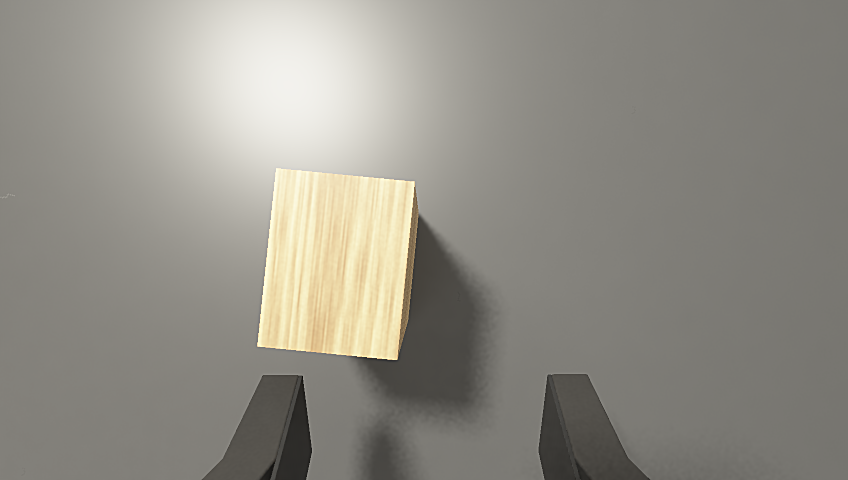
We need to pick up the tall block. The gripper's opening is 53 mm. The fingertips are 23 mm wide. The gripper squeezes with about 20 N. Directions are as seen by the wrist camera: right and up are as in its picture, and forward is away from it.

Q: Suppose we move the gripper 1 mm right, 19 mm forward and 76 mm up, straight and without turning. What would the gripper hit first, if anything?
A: The tall block

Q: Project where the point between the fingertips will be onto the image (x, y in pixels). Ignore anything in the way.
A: [428, 96]

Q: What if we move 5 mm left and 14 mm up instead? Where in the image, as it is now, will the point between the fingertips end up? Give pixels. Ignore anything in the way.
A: [403, 351]

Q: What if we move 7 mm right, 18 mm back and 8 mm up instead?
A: [462, 399]

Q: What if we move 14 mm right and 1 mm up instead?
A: [486, 410]

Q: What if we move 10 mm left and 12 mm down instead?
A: [378, 469]

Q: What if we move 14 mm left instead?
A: [362, 414]

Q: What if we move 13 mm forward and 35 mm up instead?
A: [425, 256]
